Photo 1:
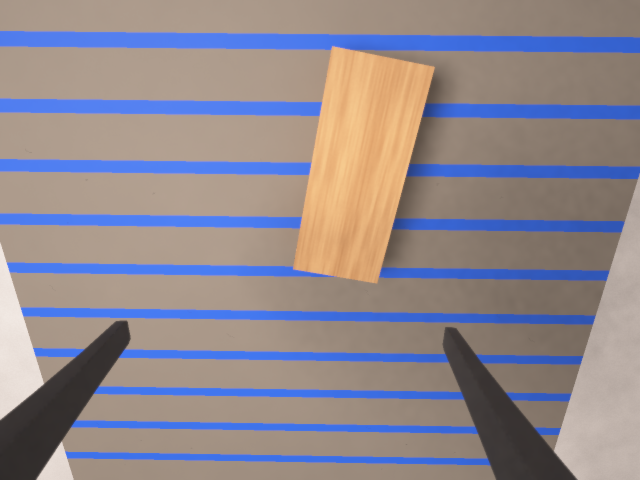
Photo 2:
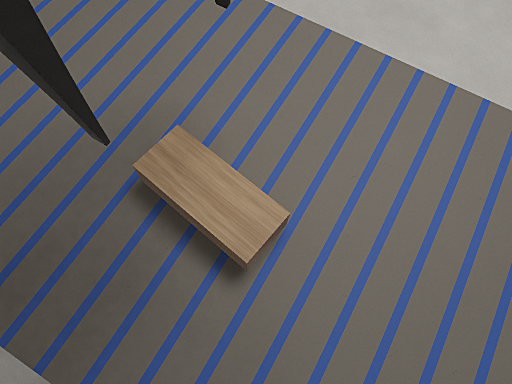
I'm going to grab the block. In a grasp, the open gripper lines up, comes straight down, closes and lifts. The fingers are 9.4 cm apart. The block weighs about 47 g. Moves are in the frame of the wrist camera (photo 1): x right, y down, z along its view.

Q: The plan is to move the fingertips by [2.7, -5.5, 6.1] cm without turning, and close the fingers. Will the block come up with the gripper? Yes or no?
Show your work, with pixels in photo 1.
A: Open fingertips: [253, 178] and [461, 182]
Their height above the table: 0.5 cm
Way in: clear.
The fingers overlap it by 1.7 cm from their tips.
Width at the pads: 3.9 cm
Once gripped, the pads press on it about 10° from head-on.
Weight: about 47 g
Center of mass: [355, 171], 0.5 cm horizontally from the middle of where it's gripped
The pads can hold that.
Answer: Yes

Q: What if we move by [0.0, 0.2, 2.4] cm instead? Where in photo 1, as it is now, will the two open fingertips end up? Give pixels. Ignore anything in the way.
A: [160, 321] and [423, 327]

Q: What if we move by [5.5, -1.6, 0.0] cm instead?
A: [313, 276] and [628, 282]

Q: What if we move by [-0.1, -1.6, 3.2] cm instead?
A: [166, 269] and [415, 274]

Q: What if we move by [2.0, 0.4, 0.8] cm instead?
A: [202, 337] and [498, 343]

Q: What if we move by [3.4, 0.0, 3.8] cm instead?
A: [260, 308] and [499, 312]

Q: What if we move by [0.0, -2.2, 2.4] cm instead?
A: [161, 252] and [423, 257]

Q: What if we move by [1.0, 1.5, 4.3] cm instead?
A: [204, 342] and [436, 347]
